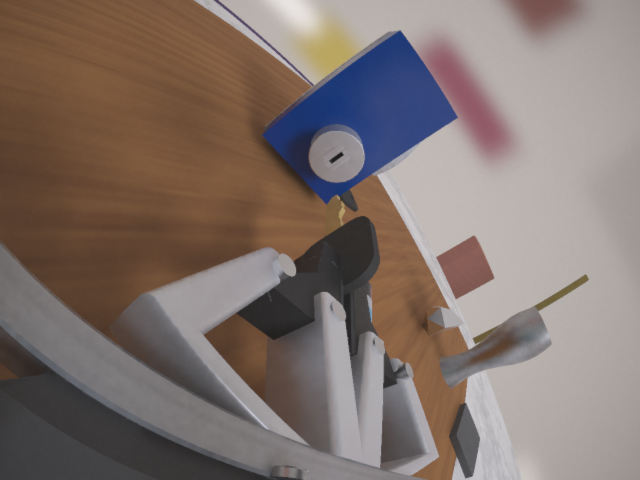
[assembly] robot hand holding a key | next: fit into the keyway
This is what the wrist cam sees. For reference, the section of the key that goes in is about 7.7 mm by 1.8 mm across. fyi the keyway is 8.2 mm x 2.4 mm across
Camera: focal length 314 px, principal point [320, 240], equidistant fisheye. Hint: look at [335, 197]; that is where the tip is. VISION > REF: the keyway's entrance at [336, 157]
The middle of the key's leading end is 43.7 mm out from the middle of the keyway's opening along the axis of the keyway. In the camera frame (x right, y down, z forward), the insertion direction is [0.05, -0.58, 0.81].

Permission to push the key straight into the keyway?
Yes. It's lined up and straight, so guide it straight in.
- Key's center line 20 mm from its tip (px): [335, 225]
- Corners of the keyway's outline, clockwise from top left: [328, 160], [341, 151], [344, 155], [331, 164]
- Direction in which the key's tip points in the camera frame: [0.05, -0.58, 0.81]
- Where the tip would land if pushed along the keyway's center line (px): [336, 157]
